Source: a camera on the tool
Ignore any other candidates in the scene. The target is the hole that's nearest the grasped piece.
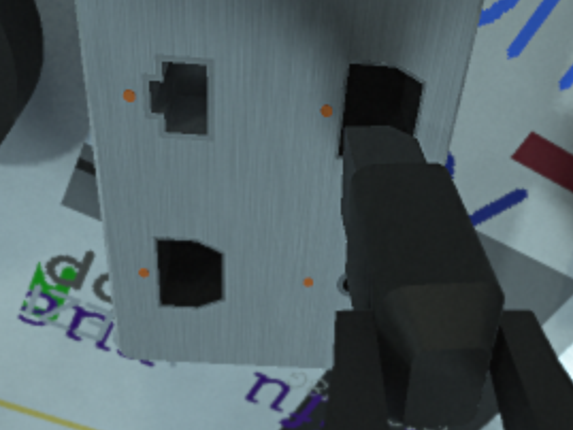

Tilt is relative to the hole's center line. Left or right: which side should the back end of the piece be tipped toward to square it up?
Left

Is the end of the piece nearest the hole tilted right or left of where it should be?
left

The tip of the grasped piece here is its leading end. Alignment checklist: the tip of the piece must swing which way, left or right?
right

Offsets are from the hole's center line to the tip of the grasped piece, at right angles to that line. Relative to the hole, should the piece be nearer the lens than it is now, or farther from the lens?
Nearer

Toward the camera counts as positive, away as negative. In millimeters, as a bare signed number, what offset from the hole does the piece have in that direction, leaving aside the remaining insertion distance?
-6

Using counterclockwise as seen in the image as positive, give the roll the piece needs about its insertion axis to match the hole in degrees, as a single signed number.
-4.3

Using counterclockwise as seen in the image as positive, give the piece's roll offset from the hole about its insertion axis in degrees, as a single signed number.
4.3

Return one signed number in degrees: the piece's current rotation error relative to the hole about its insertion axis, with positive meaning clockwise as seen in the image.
-4.3

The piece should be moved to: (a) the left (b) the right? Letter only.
b

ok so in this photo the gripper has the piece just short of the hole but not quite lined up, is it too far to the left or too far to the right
too far to the left

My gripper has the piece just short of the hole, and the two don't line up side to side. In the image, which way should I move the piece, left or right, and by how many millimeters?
Right, 2 mm
